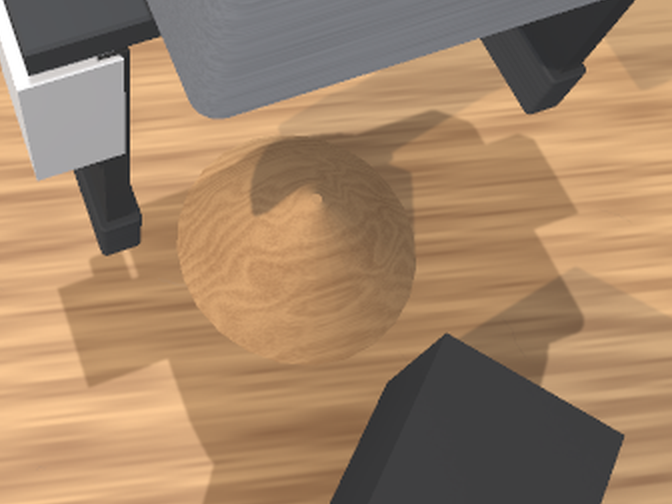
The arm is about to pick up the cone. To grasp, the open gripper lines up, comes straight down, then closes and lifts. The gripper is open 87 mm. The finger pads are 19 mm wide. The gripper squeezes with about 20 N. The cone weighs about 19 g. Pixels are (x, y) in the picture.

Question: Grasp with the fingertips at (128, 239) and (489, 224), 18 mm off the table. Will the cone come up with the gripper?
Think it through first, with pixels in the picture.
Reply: Way in: clear.
The fingers overlap it by 13 mm from their tips.
They meet a corner or a slope.
That's too steep for friction to hold.
Answer: No.
